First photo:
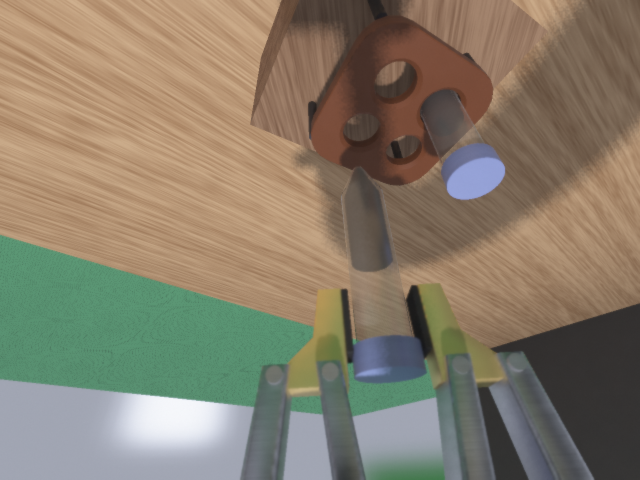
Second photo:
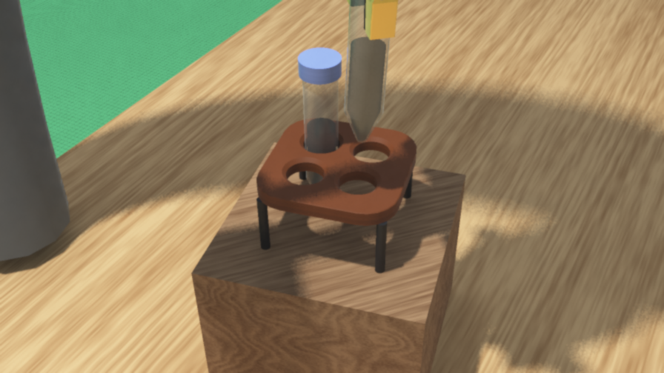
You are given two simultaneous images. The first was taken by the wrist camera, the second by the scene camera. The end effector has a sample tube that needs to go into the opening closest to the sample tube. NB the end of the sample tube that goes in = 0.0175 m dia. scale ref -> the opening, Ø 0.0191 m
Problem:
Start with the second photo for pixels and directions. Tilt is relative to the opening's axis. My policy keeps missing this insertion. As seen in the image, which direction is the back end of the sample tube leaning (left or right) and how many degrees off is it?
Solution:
Right, 3 degrees

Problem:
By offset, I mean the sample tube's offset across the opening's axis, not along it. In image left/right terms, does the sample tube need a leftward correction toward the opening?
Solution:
Yes

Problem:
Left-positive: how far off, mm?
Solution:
-1.5 mm

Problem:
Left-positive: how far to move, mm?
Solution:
1.5 mm

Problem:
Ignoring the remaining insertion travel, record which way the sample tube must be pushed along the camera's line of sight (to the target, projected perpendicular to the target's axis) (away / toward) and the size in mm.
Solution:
Away, 5.2 mm
